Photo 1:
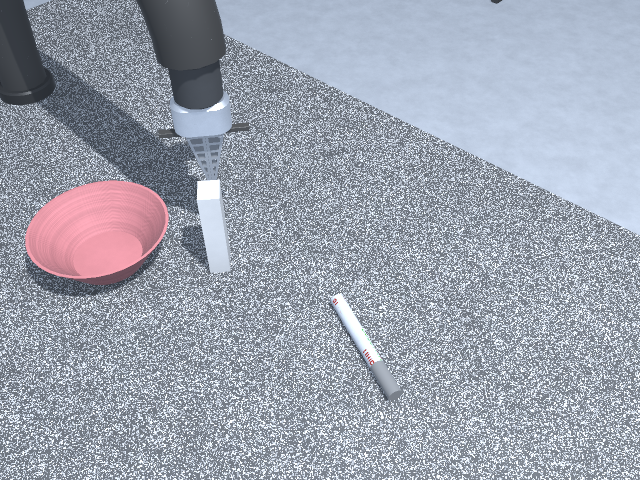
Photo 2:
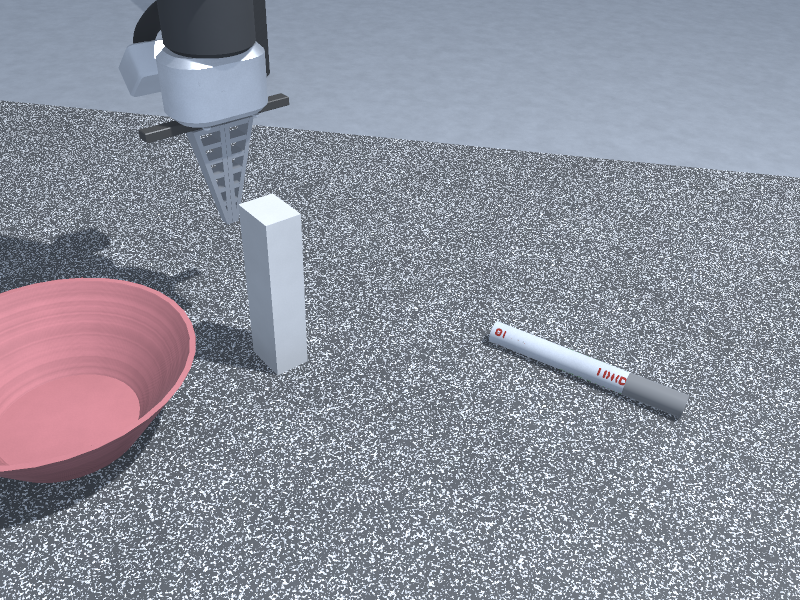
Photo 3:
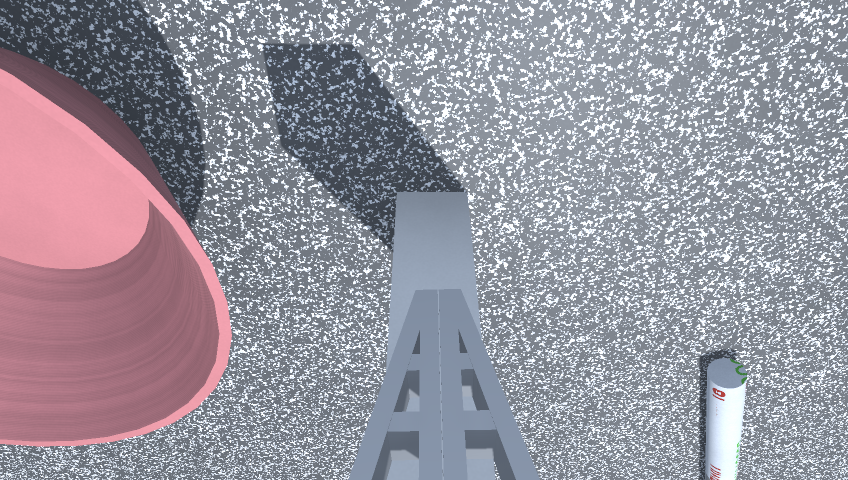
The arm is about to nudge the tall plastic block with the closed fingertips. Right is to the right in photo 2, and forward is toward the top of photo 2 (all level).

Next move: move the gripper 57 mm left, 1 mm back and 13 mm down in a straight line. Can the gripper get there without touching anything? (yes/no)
yes
